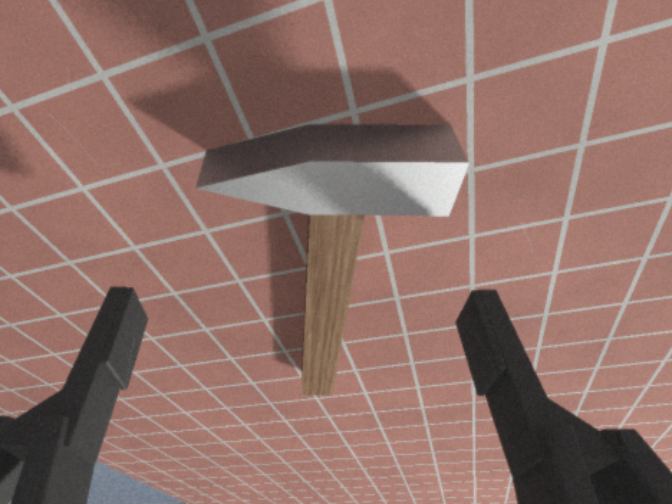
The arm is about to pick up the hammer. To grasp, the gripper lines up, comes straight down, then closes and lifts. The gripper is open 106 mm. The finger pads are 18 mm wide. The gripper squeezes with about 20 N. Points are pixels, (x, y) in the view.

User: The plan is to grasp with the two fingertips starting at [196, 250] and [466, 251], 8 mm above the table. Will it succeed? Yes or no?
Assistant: Yes
